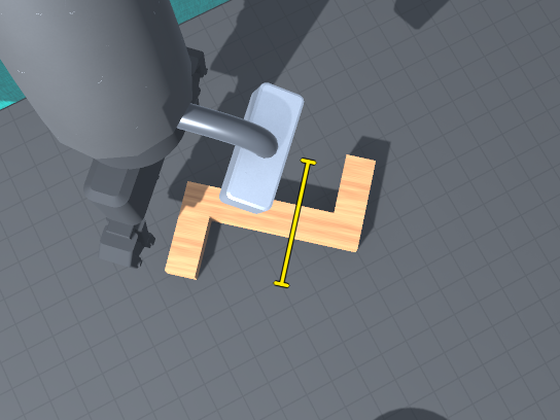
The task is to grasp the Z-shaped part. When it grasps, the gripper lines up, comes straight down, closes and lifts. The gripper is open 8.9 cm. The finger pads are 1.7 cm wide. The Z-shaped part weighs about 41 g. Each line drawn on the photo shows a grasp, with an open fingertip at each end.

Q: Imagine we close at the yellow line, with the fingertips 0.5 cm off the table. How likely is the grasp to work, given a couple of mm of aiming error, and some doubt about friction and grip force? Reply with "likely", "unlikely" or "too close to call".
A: likely
